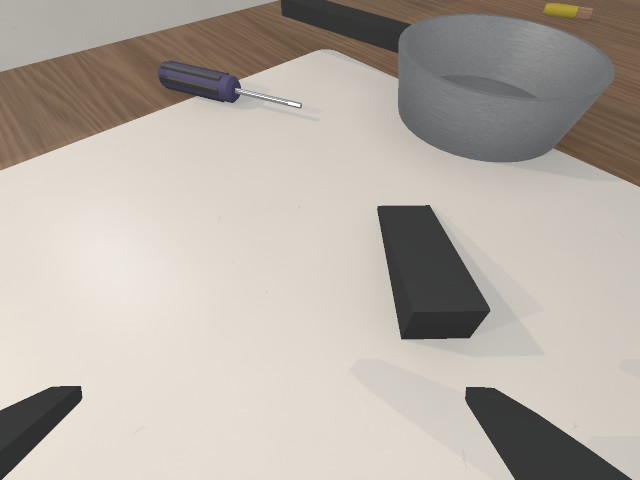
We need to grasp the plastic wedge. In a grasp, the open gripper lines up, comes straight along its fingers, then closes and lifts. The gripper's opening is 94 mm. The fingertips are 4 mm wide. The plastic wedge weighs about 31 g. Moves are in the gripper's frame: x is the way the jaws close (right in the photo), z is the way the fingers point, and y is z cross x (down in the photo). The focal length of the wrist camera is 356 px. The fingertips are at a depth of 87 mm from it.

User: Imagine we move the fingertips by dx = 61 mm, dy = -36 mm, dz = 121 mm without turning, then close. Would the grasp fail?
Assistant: Yes

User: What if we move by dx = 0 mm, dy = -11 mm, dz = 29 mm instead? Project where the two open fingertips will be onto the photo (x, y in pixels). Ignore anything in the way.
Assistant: (137, 305) and (430, 306)

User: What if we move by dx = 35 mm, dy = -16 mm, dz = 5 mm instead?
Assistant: (229, 321) and (600, 322)

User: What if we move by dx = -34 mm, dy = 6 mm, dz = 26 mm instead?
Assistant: (30, 359) and (326, 360)

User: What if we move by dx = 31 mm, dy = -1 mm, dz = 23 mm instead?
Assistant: (231, 343) and (534, 344)

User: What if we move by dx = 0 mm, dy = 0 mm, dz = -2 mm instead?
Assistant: (76, 396) and (468, 397)

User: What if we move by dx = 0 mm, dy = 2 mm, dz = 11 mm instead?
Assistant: (108, 376) and (448, 377)

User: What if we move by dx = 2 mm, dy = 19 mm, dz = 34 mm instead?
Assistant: (156, 383) and (426, 384)

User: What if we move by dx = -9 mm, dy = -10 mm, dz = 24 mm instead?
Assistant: (98, 315) and (406, 316)
